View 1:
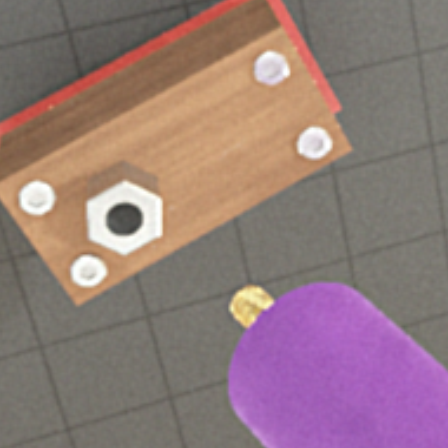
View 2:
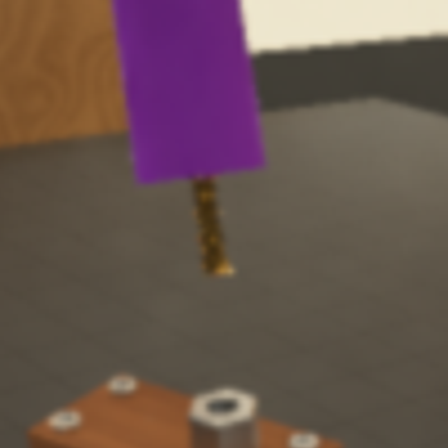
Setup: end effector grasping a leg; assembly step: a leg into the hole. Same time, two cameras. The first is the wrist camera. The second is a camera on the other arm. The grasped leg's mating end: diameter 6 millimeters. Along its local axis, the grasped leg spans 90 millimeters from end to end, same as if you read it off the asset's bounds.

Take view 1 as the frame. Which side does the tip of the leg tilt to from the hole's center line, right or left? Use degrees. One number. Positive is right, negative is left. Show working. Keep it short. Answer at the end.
Tip at (247, 301)
30 mm back along its center line: (338, 392)
If it were straight, that would be at (272, 397)
The difference has a component of 67.6 px right
At about 6.92 px/mm, that's 67.6 / 6.92 = 9.8 mm
Its tail end leans asin(9.8 / 30) = 19° that way, so its tip points left
Final answer: -19

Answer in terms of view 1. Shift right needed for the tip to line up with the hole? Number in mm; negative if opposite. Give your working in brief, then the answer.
Tip at (247, 301), hole at (124, 219)
Gap along the axis ≈ 18.9 mm
Pushed straight in, it lands at (234, 252)
Its miss has a component of 102.3 px right
Scale that way ≈ 5.84 px/mm
Offset = 102.3 / 5.84 = 17.5 mm
Final answer: -17.5

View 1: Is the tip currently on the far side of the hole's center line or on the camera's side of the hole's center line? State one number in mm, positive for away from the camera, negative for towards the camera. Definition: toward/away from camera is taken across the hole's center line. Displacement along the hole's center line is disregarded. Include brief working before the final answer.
View 1: tip at (247, 301), hole at (124, 219)
View 2: tip at (216, 273), hole at (223, 406)
Let g be the gap along the axis, d the offset away from view 1's camera, and s the offset to the right in view 1
s ≈ 17.5 mm
In view 1 it looks 15.7 mm out along the axis: 0.4 g + 0.91 d - 0.09 s = 15.7
In view 2 it looks 26.4 mm out along the axis: 0.88 g + 0.24 d + 0.42 s = 26.4
Solving: g = 18.7 mm, d = 10.8 mm
Final answer: +10.8

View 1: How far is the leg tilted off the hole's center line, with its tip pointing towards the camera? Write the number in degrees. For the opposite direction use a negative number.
+6
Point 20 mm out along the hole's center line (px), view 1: (128, 270)
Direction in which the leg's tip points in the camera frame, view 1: [-0.58, -0.32, 0.75]
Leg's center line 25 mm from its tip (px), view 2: (198, 149)
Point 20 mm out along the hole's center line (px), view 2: (216, 311)
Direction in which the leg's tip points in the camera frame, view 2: [0.13, 0.99, 0.07]
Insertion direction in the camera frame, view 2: [0.01, 0.92, 0.38]
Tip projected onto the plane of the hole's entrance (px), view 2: (221, 357)
